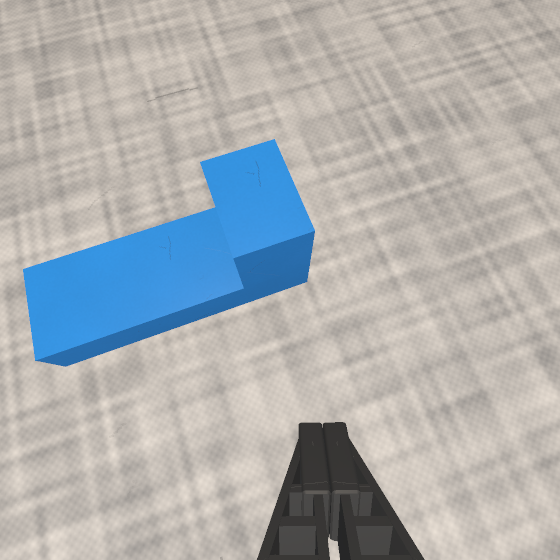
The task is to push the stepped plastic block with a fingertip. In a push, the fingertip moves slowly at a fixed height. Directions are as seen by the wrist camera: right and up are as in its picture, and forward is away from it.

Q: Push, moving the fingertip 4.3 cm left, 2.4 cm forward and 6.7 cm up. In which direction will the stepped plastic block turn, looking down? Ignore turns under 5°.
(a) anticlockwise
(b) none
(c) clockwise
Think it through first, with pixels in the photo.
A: The push goes from (321, 444) to (194, 230).
In the photo, it goes mostly up.
The center of mass is at (194, 261). Projected to the push's height, it's at (198, 267).
The push's line passes right of the center of mass.
Pushing up, right of the center of mass, turns it counterclockwise.
Answer: a

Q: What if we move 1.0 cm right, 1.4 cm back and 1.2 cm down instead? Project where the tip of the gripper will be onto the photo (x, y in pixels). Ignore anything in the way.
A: (367, 517)
